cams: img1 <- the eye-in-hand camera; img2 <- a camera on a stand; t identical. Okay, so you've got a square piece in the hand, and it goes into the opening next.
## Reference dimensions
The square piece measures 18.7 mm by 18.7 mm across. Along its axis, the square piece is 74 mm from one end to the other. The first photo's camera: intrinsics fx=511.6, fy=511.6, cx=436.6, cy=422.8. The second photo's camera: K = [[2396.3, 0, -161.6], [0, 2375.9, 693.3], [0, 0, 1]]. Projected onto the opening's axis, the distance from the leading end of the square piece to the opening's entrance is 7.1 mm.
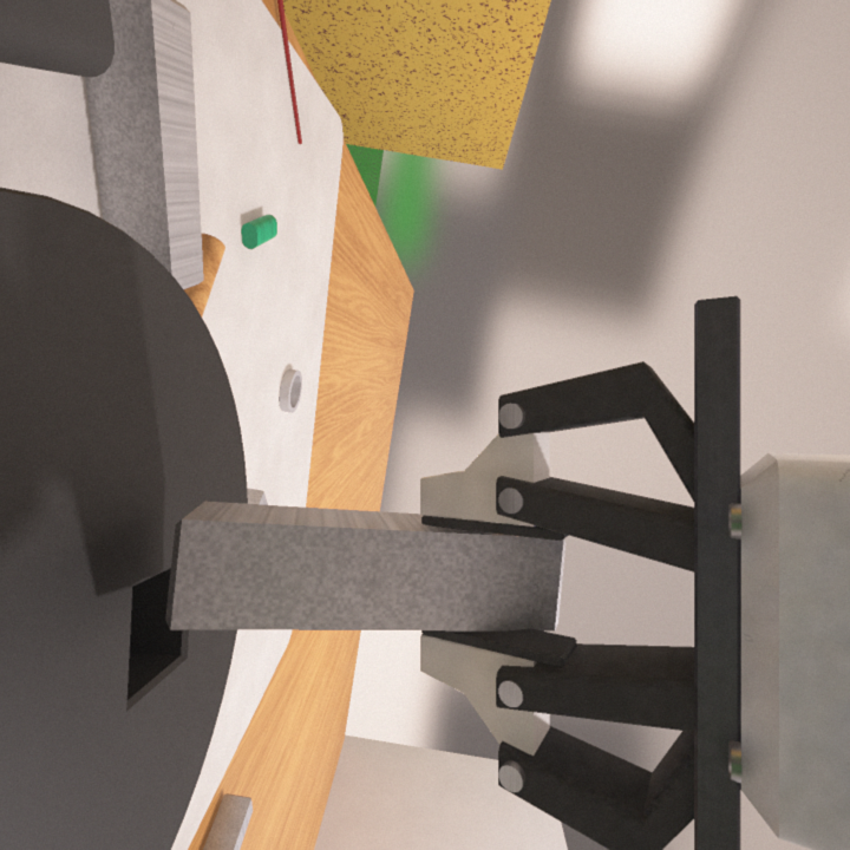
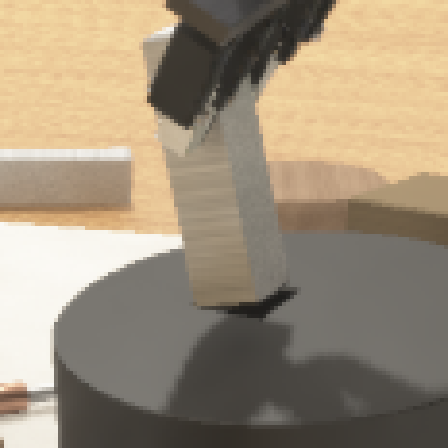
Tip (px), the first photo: (182, 559)
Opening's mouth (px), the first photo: (163, 624)
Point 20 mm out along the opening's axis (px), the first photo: (262, 627)
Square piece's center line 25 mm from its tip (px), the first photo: (319, 563)
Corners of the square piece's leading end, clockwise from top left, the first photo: (175, 524), (196, 507), (188, 588), (165, 619)
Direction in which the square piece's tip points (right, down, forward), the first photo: [-0.97, -0.10, -0.23]
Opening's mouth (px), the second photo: (246, 297)
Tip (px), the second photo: (243, 298)
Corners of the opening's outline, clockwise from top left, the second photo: (194, 305), (232, 278), (298, 289), (260, 317)
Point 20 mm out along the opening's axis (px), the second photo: (244, 229)
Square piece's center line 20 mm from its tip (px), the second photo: (229, 226)
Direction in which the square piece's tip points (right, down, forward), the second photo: [0.25, 0.91, 0.34]
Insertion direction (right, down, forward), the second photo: [0.11, 0.84, 0.52]
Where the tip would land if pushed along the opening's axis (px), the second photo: (244, 322)
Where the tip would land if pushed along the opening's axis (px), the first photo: (144, 558)
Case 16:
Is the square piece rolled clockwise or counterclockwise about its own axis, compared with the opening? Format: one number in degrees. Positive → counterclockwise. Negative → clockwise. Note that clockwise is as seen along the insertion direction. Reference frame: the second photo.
+2
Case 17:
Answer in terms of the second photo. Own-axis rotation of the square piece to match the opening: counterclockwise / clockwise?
Clockwise
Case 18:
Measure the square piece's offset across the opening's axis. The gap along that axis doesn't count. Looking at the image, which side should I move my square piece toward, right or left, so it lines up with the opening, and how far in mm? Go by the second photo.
Right, 0.7 mm
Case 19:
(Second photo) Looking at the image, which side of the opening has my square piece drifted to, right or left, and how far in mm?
Left, 0.7 mm
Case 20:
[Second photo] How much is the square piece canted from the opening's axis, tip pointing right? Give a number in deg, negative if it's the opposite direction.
+10
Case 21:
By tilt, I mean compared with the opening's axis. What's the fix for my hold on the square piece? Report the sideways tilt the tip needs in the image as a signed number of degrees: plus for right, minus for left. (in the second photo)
-10°
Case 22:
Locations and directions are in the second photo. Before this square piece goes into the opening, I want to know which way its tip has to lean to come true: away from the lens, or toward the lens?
Away from the lens
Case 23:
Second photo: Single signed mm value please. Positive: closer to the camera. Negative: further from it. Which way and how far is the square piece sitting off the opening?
17.1
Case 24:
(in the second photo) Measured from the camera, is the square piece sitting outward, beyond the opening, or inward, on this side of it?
Inward
